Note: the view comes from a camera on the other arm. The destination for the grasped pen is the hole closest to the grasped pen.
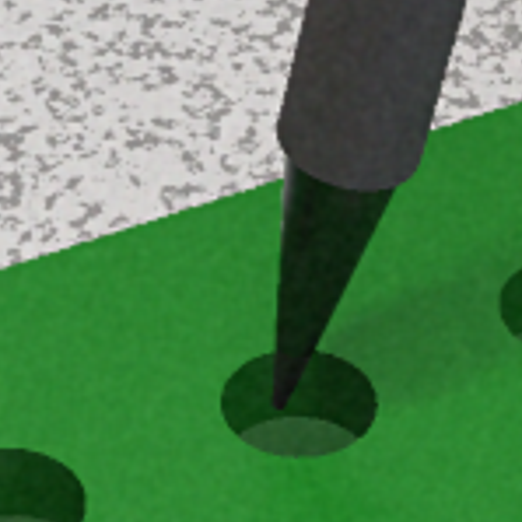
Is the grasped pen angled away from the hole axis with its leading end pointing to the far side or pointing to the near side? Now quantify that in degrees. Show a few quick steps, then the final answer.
If it were straight, the grasped pen would be seen about 47° from end-on
It's seen about 49° from end-on
Its top leans 49 - 47 = 2° to the far side, so its leading end points to the near side
Final answer: Near side, 2°
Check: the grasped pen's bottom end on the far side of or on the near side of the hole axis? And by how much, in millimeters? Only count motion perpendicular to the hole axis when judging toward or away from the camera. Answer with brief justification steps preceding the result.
Leading end at x=278, y=405, hole at x=299, y=402
Gap along the axis ≈ 0.2 mm
Pushed straight in, it lands at x=278, y=408
Its miss has a component of 5.9 px to the near side
Scale that way ≈ 13.19 px/mm
Offset = 5.9 / 13.19 = 0.4 mm
Final answer: Near side, 0.4 mm
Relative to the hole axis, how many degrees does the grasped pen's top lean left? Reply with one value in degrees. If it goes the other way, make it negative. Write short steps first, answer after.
Leading end at x=278, y=405
20 mm back along its center line: x=361, y=95
If it were straight, that would be at x=282, y=95
The difference has a component of 78.7 px right
At about 21.02 px/mm, that's 78.7 / 21.02 = 3.7 mm
Its top leans asin(3.7 / 20) = 11° that way, so its leading end points left
Final answer: -11
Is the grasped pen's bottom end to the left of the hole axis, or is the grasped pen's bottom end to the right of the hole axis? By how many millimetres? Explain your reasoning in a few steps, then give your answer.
Leading end at x=278, y=405, hole at x=299, y=402
Gap along the axis ≈ 0.2 mm
Pushed straight in, it lands at x=278, y=408
Its miss has a component of 20.3 px left
Scale that way ≈ 19.02 px/mm
Offset = 20.3 / 19.02 = 1.1 mm
Final answer: Left, 1.1 mm
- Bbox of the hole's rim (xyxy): [220, 349, 377, 457]
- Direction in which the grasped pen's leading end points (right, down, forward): [-0.21, 0.64, 0.74]
